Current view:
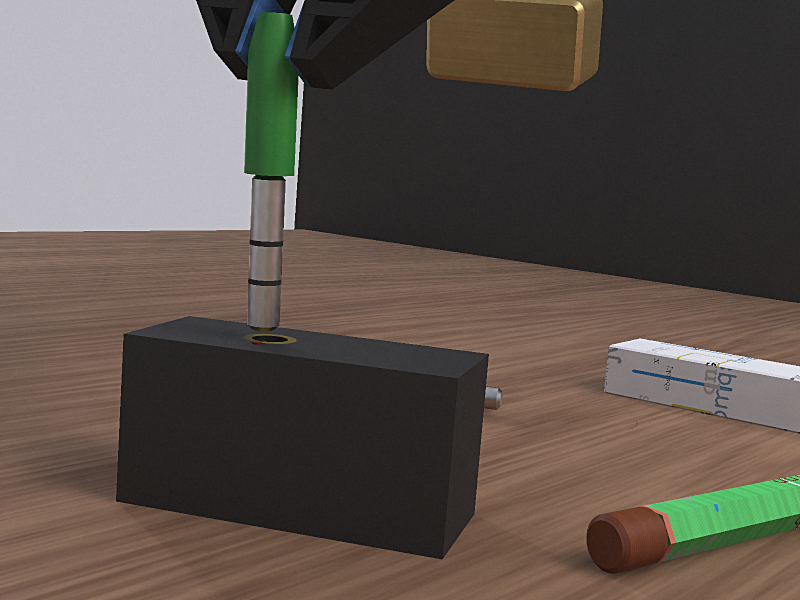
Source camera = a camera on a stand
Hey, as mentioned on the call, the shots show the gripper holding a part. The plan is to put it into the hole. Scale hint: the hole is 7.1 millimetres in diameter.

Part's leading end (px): (263, 328)
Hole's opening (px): (270, 339)
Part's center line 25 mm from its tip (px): (268, 200)
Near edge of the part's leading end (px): (262, 331)
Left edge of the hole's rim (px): (252, 337)
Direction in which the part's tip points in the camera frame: [-0.06, 0.98, 0.17]
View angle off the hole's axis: 80°
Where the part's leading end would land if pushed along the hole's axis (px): (262, 340)
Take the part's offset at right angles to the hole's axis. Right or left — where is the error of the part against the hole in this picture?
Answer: Left
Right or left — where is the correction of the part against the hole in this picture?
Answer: Right
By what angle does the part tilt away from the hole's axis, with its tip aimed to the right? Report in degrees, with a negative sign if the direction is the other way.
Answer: 1
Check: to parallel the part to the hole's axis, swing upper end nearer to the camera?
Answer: No
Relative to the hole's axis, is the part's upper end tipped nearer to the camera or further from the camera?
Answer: Nearer
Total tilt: 3°
